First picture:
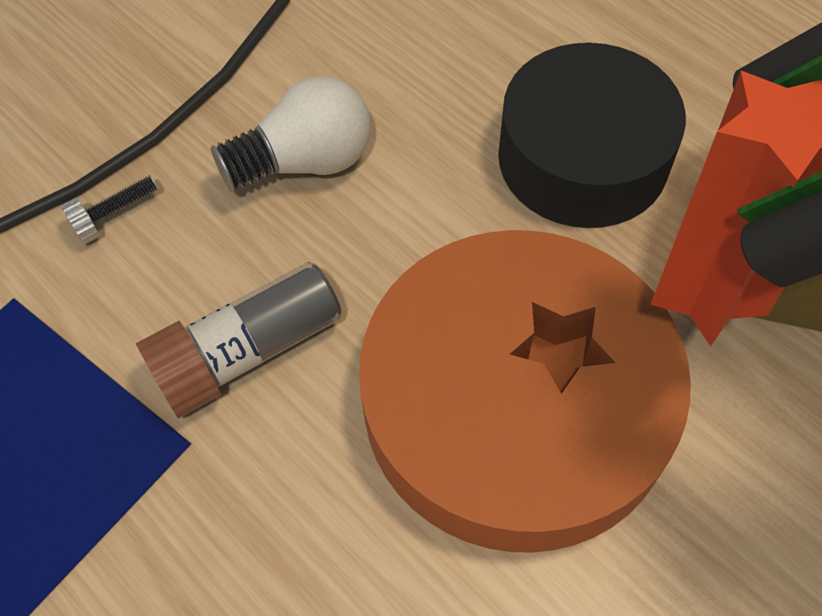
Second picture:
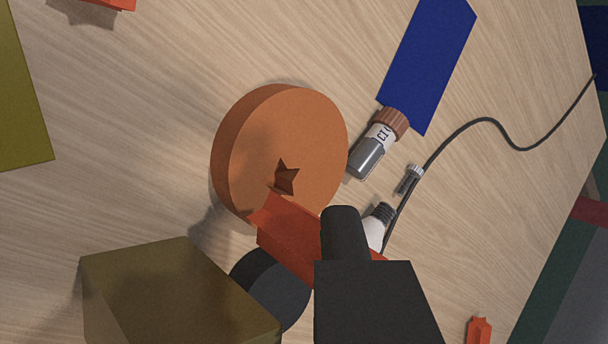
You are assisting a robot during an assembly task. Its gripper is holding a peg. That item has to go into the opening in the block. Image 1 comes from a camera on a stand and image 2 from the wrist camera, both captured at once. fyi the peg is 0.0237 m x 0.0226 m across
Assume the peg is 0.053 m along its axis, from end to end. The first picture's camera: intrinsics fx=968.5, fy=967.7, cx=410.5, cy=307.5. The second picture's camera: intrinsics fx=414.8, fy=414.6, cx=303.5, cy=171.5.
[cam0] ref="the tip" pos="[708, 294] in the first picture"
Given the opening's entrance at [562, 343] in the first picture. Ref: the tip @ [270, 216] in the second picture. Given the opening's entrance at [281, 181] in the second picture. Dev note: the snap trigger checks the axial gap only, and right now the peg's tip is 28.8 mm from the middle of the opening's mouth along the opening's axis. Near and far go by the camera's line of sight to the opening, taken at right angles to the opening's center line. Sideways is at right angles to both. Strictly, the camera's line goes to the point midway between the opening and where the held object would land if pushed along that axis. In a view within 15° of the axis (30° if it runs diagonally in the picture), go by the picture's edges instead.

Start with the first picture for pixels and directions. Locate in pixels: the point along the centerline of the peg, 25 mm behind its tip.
[742, 222]
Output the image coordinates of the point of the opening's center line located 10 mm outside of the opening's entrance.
[568, 323]
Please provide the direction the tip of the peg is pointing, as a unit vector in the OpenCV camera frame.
[0.01, 0.52, 0.86]
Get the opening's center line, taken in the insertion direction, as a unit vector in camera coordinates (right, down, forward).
[0.02, 0.47, 0.88]
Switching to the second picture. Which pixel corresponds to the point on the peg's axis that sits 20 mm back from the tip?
[300, 237]
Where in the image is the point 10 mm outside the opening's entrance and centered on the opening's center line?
[293, 187]
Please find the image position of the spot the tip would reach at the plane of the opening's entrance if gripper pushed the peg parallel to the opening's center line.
[235, 195]
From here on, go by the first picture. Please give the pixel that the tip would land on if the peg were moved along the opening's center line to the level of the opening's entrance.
[676, 354]
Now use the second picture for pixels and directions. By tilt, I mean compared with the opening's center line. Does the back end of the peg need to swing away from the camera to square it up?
No
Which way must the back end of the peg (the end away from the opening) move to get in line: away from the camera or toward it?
Toward it
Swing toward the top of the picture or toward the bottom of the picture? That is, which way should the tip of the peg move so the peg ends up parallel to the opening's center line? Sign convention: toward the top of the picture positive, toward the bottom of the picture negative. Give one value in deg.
-2
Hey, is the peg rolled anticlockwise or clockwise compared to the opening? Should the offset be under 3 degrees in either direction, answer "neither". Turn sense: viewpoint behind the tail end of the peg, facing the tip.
neither
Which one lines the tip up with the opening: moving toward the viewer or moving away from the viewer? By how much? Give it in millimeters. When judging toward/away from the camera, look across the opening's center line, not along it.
away, 21 mm
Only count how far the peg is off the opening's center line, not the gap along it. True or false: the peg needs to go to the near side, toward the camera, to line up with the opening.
False
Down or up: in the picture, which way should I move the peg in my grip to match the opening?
up
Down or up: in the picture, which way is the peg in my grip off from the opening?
down
